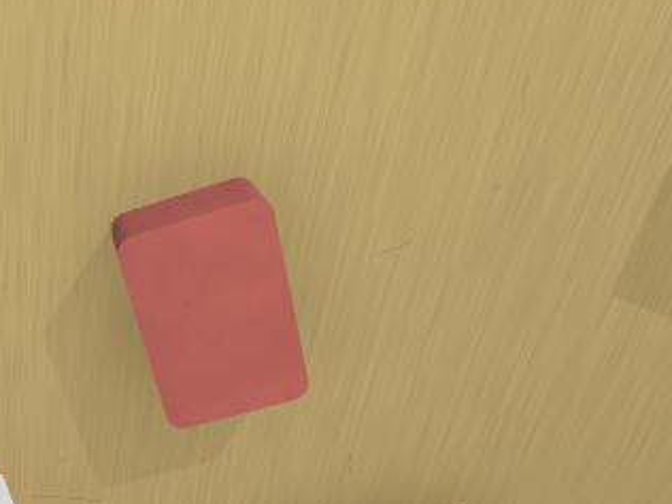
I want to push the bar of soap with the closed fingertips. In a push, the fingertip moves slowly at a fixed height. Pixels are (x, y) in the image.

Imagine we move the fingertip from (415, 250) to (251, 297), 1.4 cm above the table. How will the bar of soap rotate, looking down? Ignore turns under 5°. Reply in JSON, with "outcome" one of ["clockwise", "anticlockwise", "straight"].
{"outcome": "straight"}
